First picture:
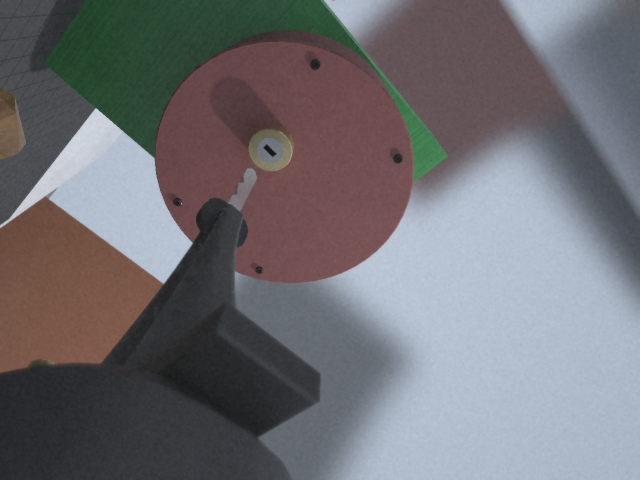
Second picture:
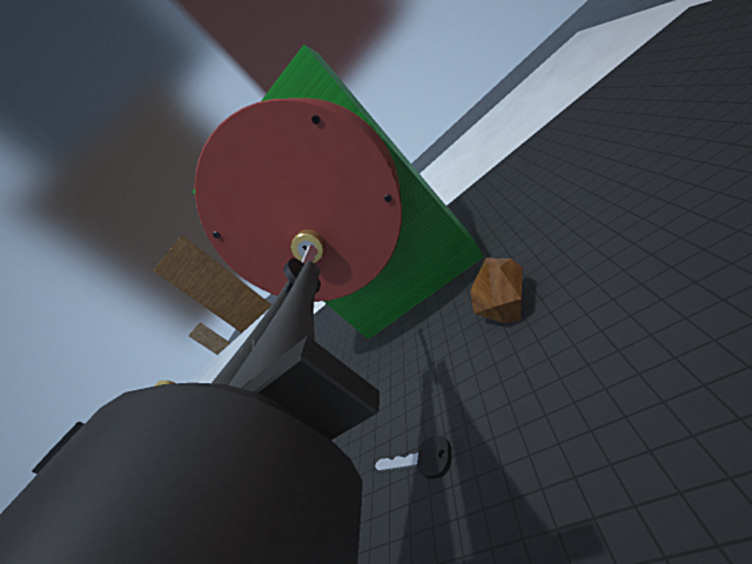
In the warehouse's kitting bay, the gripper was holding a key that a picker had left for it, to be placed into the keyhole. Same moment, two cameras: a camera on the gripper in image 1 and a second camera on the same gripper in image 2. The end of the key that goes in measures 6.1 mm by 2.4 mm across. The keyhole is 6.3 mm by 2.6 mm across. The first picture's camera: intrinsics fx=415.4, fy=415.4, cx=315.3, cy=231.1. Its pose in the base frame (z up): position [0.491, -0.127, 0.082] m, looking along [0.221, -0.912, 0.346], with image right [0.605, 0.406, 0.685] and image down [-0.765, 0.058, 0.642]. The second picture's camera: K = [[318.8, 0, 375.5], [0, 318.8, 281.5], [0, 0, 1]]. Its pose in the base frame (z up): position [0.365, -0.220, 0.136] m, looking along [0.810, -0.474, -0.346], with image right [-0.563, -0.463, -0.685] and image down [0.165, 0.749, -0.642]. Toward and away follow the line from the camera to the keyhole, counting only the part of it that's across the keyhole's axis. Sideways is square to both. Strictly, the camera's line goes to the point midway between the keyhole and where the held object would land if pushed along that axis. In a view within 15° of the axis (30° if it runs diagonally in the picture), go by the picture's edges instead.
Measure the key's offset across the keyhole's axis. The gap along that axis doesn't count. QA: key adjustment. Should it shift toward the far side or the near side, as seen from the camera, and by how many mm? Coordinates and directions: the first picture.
Near side, 8 mm
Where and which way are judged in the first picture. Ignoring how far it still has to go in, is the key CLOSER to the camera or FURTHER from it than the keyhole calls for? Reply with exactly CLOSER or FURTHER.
FURTHER
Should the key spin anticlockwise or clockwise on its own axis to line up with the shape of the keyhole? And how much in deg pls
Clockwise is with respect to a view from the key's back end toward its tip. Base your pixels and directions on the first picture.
0.0°
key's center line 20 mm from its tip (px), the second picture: (309,259)
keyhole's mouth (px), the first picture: (269,150)
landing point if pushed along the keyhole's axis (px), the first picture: (255,163)
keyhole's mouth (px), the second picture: (307,249)
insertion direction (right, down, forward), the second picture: [0.04, -0.50, 0.86]
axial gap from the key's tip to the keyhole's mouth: 11 mm
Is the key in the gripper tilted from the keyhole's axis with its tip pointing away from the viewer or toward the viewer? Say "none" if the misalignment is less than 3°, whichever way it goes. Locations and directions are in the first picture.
toward
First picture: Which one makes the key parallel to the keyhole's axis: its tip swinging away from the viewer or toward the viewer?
away
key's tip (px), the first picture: (252,171)
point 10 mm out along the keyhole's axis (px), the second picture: (303,256)
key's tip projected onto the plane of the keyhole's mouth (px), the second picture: (317,240)
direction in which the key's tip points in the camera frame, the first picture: [0.13, -0.57, 0.81]
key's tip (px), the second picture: (313,247)
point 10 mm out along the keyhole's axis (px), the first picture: (266,158)
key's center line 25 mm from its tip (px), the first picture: (236,200)
